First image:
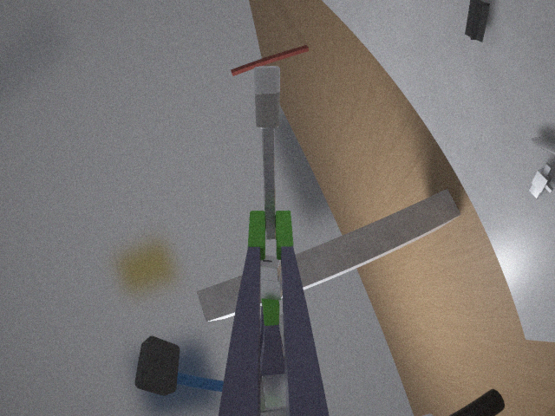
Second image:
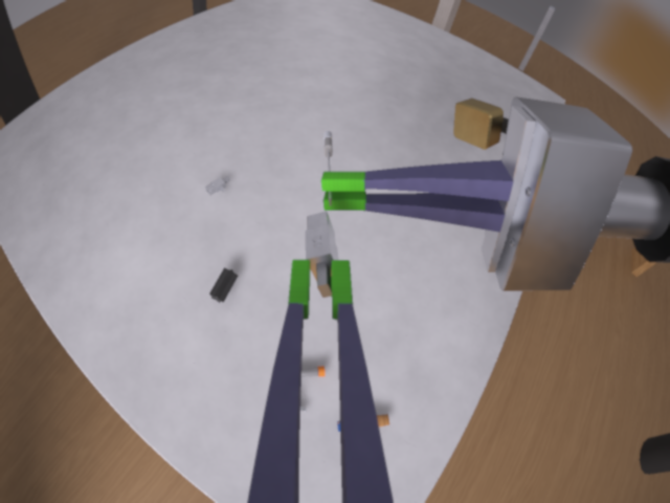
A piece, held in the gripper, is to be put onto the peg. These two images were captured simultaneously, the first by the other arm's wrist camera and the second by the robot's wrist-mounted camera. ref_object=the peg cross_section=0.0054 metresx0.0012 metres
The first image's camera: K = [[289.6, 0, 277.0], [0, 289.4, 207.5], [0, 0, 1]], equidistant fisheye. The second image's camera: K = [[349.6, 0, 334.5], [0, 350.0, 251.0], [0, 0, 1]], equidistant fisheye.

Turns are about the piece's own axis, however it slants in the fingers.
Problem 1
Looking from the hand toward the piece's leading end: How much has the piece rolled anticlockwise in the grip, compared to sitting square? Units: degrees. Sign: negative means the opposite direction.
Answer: 17

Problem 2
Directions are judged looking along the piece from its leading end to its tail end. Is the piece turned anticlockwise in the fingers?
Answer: no
